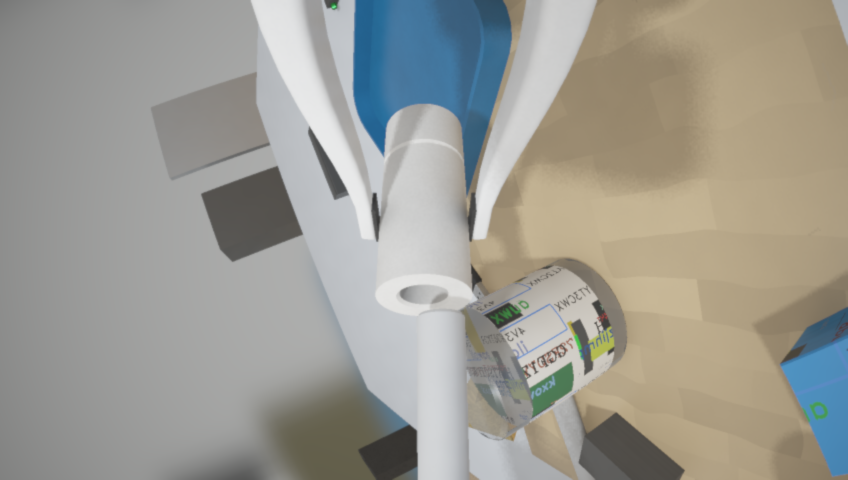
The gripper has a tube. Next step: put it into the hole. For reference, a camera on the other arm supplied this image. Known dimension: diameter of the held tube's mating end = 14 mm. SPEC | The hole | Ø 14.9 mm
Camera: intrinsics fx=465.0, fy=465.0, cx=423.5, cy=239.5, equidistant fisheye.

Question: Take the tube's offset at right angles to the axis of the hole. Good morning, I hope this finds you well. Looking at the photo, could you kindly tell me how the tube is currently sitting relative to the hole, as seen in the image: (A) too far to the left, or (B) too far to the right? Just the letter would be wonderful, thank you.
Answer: B
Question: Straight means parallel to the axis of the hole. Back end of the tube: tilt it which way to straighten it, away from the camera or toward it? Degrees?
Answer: Toward the camera, 8.1°
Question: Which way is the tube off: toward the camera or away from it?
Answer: Toward the camera, 1 mm.
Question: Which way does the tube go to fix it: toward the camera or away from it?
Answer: Away from the camera, 1 mm.
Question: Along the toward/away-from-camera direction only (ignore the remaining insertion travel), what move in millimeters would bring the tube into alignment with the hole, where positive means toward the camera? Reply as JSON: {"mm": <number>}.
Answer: {"mm": -1}
